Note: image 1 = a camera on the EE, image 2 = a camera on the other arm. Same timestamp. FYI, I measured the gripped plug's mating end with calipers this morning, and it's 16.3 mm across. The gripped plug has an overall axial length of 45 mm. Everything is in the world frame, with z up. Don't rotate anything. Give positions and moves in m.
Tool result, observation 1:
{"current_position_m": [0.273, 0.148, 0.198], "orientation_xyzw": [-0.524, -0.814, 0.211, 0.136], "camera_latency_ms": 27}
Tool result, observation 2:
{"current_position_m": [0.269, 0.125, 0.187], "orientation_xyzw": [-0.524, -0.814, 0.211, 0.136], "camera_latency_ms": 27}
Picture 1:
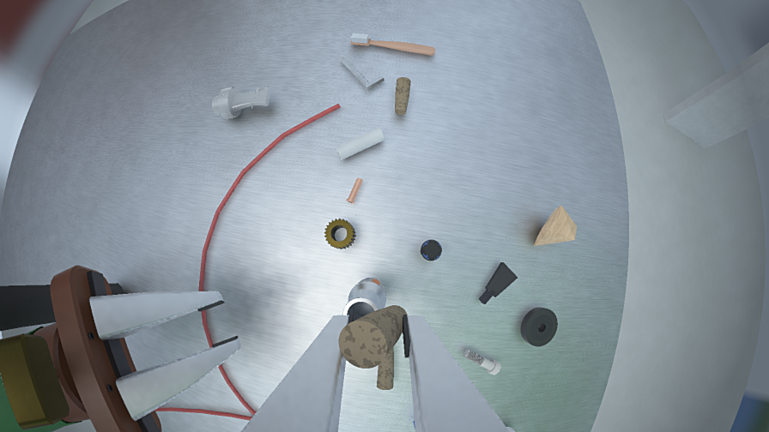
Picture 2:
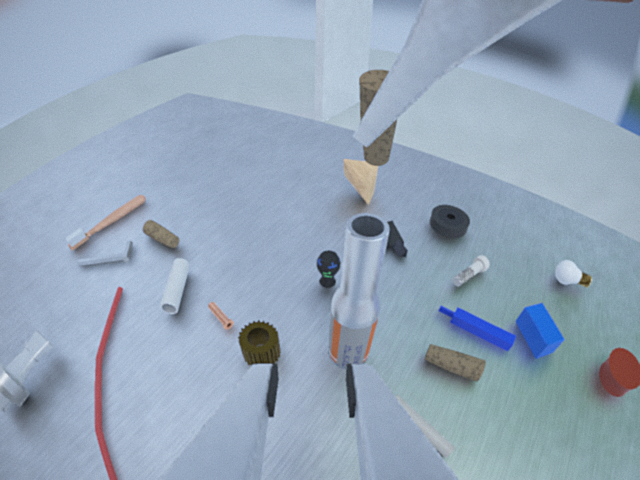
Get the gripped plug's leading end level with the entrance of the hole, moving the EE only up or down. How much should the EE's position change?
[0.000, 0.000, -0.029]
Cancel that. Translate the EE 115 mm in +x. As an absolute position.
[0.384, 0.125, 0.187]
